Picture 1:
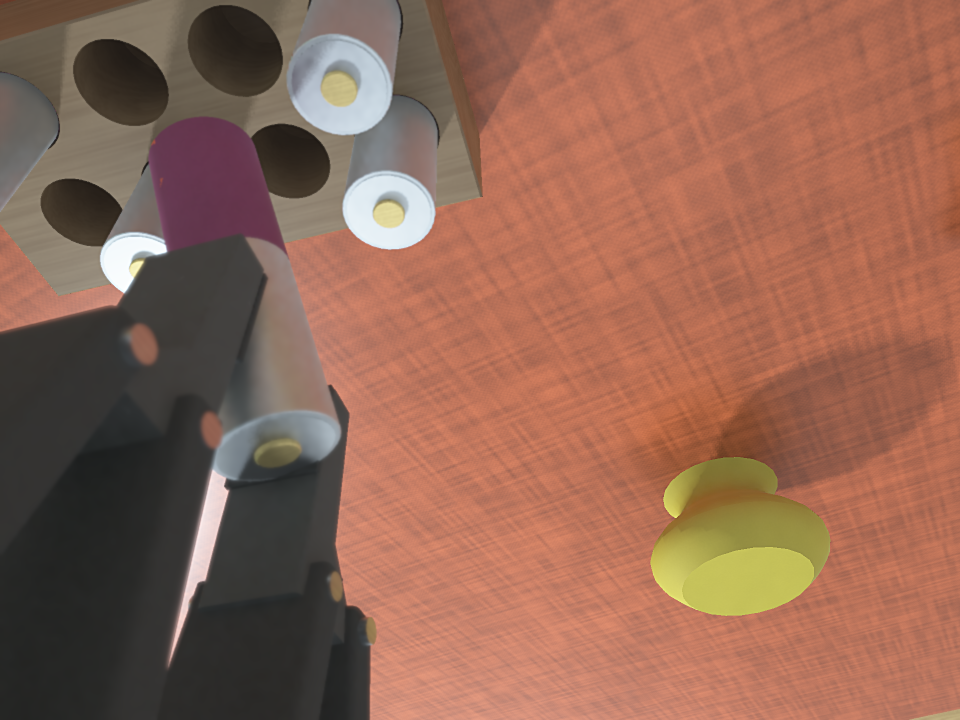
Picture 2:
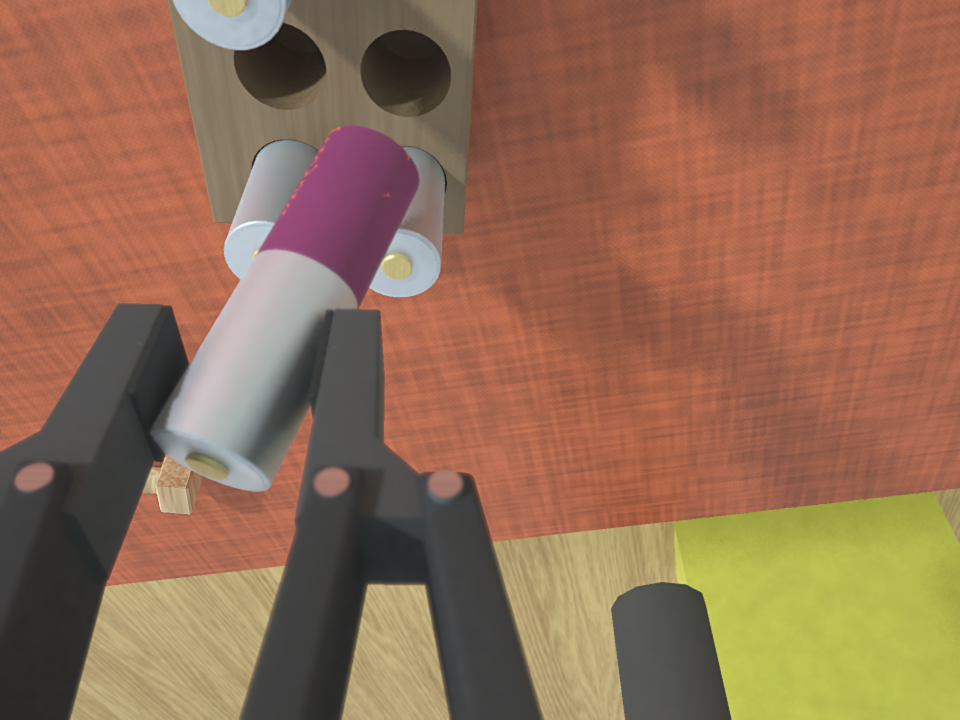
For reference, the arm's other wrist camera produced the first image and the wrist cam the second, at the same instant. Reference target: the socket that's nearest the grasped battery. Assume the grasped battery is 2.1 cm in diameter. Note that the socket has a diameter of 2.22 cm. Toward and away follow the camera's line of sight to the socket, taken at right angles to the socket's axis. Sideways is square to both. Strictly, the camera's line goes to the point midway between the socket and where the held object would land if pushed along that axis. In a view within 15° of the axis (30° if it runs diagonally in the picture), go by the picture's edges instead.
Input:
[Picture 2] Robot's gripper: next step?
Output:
Tilt the grasped battery's back end 15 deg right and 18 deg towards the camera, pivoting on its tip. Shift the grasped battery 4 mm right. Then slide it straight in.
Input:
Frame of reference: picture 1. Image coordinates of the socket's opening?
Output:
(235, 52)
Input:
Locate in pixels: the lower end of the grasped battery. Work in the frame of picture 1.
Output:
(203, 157)
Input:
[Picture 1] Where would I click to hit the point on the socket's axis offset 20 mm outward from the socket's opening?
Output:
(217, 89)
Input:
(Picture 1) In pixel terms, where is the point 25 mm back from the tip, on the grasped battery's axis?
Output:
(225, 246)
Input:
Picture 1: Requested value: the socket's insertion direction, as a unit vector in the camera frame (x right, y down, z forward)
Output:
[-0.03, -0.69, 0.72]
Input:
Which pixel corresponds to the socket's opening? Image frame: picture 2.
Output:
(405, 75)
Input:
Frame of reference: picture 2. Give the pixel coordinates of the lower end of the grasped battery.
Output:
(372, 164)
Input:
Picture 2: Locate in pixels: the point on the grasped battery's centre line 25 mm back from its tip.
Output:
(322, 255)
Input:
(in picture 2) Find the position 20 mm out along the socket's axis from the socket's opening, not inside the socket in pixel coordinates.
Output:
(400, 114)
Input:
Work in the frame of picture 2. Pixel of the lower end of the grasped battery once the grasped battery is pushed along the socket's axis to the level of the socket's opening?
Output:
(387, 73)
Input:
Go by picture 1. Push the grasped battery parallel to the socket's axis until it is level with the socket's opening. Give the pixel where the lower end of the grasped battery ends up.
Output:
(243, 70)
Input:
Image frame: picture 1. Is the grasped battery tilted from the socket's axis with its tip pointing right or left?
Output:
left
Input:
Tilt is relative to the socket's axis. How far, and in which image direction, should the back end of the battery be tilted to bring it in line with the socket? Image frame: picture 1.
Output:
23° to the left
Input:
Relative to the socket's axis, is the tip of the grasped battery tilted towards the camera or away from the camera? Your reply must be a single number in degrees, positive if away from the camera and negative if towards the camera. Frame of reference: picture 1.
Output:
-1
